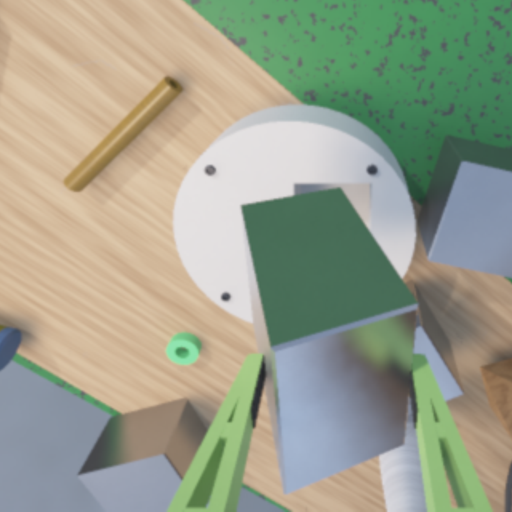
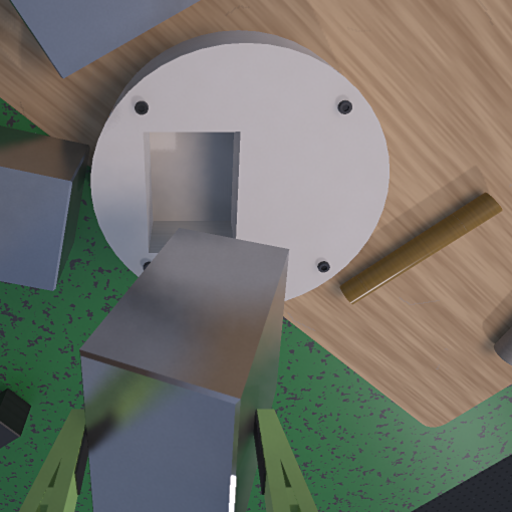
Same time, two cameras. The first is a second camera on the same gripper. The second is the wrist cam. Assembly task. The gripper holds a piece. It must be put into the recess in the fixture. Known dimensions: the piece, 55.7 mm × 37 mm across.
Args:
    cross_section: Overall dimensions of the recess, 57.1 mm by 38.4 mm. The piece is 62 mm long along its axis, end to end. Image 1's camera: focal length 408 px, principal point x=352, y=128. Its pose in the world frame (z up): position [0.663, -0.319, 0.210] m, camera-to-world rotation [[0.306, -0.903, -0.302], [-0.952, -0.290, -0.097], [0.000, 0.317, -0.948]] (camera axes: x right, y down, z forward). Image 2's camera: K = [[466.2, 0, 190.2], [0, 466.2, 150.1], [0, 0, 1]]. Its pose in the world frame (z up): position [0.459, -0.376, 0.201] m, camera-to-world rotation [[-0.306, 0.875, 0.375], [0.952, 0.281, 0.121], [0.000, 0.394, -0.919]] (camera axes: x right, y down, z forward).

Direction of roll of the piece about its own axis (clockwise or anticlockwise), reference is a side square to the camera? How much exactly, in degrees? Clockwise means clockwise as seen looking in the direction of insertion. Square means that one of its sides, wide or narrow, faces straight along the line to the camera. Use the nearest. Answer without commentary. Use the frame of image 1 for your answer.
Clockwise, 13.2°
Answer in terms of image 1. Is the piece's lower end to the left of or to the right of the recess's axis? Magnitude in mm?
Left, 15.5 mm
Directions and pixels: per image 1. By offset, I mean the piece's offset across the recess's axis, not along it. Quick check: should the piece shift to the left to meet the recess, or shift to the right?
It should shift to the right.
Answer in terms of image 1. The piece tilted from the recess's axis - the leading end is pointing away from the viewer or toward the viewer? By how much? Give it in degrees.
Toward, 1.1°
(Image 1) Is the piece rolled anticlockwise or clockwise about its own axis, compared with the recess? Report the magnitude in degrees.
Clockwise, 0.2°
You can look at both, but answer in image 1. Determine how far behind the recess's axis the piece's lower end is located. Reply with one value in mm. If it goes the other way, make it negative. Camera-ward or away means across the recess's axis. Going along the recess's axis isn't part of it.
-17.3
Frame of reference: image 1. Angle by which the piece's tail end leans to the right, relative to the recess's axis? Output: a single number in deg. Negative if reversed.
20.8
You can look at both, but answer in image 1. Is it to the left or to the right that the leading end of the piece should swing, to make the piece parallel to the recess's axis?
Right
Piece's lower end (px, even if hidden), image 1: x=295, y=255
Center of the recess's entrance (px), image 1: x=333, y=233
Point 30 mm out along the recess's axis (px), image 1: x=330, y=272
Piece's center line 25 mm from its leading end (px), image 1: x=311, y=302
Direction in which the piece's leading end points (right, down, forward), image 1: [-0.35, -0.36, 0.86]
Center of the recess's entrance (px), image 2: x=191, y=195
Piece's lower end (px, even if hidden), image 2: x=229, y=307
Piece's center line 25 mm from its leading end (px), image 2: x=206, y=358
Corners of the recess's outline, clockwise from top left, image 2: x=142, y=132, x=240, y=131, x=235, y=252, x=148, y=252
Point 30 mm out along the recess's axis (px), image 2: x=192, y=236
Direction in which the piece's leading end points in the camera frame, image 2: [0.35, -0.31, 0.89]
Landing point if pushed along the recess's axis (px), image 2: x=221, y=234
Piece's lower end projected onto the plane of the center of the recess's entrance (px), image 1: x=307, y=200
